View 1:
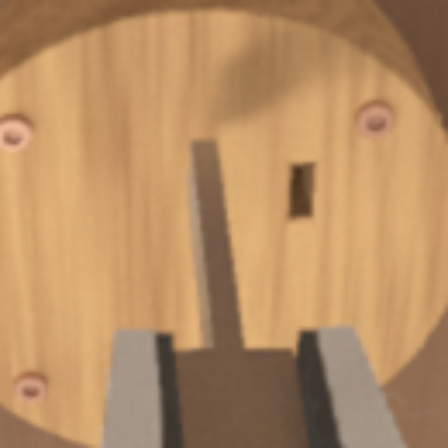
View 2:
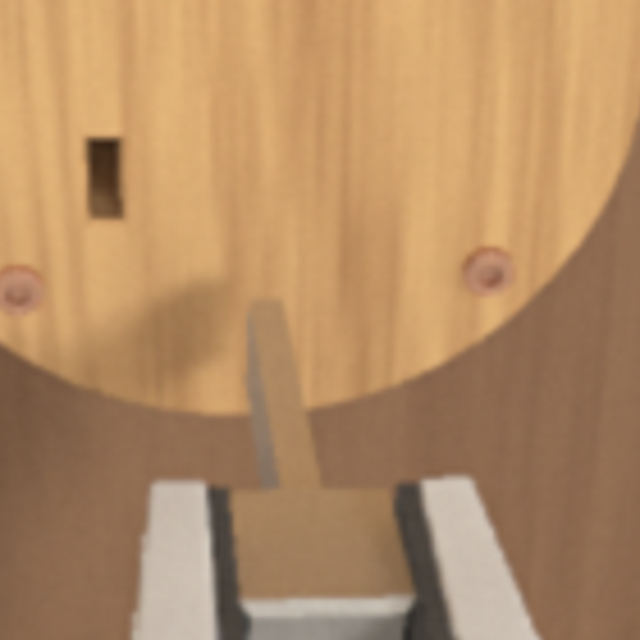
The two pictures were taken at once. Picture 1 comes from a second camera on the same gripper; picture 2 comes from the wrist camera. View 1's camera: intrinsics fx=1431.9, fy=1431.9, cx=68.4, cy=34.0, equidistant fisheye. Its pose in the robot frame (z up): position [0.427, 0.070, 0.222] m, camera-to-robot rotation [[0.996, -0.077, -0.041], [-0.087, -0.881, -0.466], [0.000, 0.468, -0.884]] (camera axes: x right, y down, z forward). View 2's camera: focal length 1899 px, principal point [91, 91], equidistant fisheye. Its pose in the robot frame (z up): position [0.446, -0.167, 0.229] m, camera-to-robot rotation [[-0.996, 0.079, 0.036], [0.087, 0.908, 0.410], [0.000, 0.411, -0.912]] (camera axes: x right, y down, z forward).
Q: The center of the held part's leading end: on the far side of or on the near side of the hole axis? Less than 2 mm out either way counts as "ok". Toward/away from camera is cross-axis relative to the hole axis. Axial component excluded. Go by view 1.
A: near side
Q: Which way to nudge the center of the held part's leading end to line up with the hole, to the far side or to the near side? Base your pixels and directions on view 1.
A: far side
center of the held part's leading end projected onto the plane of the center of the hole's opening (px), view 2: [254, 282]
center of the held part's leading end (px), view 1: [201, 168]
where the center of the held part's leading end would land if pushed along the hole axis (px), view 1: [195, 121]
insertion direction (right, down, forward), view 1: [0.00, -0.47, 0.88]
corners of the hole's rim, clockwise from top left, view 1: [291, 165], [316, 164], [313, 219], [288, 220]
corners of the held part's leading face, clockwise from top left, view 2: [248, 300], [282, 300], [278, 382], [245, 383]
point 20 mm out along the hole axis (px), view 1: [320, 265]
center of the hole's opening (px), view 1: [302, 192]
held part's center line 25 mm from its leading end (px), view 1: [215, 281]
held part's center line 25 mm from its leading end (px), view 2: [283, 450]
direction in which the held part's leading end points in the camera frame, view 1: [0.00, -0.54, 0.84]
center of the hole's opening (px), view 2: [104, 181]
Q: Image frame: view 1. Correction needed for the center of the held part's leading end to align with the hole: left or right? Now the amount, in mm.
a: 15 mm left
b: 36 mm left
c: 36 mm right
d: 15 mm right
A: d
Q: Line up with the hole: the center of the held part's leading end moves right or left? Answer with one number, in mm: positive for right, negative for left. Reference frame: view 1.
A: 15
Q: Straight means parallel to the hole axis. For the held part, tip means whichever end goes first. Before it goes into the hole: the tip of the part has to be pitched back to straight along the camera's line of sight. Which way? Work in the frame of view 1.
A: Away from the lens
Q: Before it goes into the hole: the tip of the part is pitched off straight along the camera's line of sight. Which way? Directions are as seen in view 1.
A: Toward the lens
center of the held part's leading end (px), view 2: [263, 342]
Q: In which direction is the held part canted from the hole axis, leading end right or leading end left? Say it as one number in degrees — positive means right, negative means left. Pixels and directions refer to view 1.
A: 1
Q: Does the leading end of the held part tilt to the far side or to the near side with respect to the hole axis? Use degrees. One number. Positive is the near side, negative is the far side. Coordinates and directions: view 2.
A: -5
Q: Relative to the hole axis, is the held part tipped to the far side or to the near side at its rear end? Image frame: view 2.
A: near side
